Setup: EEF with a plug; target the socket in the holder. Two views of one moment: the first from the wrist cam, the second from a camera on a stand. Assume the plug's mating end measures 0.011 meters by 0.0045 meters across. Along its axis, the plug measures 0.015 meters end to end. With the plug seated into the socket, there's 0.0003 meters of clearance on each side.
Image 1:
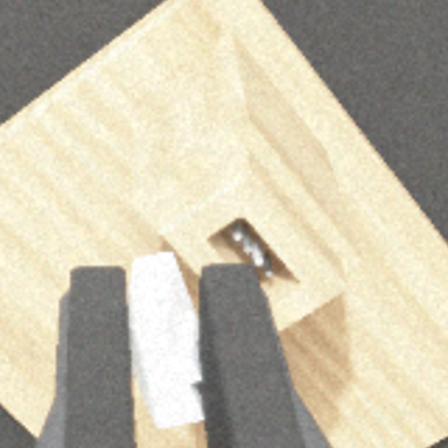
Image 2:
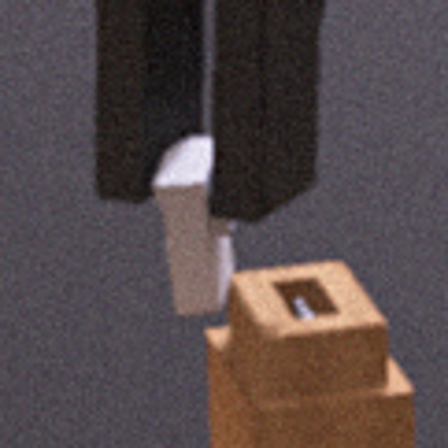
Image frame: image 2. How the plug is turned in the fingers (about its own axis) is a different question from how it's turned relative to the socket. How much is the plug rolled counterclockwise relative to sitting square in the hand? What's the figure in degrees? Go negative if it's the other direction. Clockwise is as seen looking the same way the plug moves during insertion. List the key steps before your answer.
Across its leading end, its midline runs from (183, 295) to (227, 292)
Square in the fingers, that would run from (185, 292) to (225, 295)
So it's rolled about 19° counterclockwise
Final answer: 19
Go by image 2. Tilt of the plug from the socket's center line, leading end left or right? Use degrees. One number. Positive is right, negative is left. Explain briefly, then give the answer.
Leading end at (205, 293)
10 mm back along its center line: (193, 202)
If it were straight, that would be at (201, 201)
The difference has a component of 8.5 px left
At about 9.95 px/mm, that's 8.5 / 9.95 = 0.9 mm
Its back end leans asin(0.9 / 10) = 5° that way, so its leading end points right
Final answer: 5
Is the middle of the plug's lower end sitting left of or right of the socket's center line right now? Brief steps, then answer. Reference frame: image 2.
Leading end at (205, 293), socket at (305, 297)
Gap along the axis ≈ 0.6 mm
Pushed straight in, it lands at (205, 298)
Its miss has a component of 99.9 px left
Scale that way ≈ 9.86 px/mm
Offset = 99.9 / 9.86 = 10.1 mm
Final answer: left
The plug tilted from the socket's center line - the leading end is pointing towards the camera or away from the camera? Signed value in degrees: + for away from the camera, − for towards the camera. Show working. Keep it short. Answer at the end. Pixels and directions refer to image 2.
Leading end at (205, 293)
10 mm back along its center line: (193, 202)
If it were straight, that would be at (201, 201)
The difference has a component of 0.7 px towards the camera
At about 3.29 px/mm, that's 0.7 / 3.29 = 0.2 mm
Its back end leans asin(0.2 / 10) = 1° that way, so its leading end points away from the camera
Final answer: 1
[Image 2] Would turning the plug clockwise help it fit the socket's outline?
No.
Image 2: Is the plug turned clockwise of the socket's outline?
Yes.
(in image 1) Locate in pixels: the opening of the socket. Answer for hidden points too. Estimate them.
(254, 263)
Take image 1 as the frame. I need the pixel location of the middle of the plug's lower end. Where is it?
(167, 293)
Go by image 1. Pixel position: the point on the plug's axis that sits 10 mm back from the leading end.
(163, 350)
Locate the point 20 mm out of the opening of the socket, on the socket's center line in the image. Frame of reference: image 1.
(273, 372)
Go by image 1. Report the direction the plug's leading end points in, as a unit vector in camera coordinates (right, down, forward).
[0.09, -0.51, 0.86]
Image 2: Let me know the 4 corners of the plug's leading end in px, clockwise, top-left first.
(191, 274), (234, 271), (220, 313), (175, 316)
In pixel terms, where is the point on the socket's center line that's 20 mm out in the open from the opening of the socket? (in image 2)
(299, 111)
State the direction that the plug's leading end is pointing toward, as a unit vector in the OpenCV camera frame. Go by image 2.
[0.09, 0.95, 0.30]
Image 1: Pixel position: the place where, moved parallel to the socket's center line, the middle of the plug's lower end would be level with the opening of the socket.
(167, 291)
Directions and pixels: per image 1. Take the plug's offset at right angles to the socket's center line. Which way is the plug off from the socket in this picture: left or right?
left
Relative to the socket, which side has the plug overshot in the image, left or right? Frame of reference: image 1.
Left
